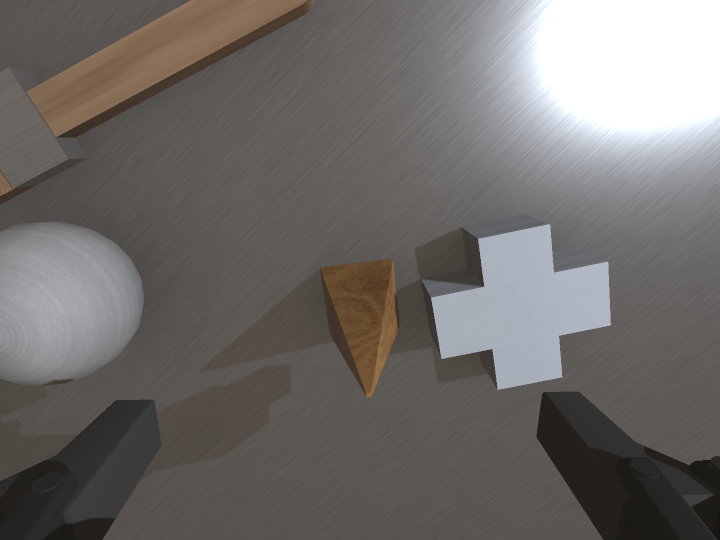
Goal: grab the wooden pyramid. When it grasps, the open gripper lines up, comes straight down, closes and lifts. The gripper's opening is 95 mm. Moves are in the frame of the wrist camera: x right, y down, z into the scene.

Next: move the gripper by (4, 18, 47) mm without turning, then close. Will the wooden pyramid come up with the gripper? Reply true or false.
false

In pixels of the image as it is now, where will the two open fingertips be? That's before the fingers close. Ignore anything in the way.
(231, 426) and (495, 420)

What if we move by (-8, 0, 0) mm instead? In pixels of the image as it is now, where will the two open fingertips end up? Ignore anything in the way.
(124, 423) and (505, 415)

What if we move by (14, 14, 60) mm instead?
(267, 403) and (511, 399)
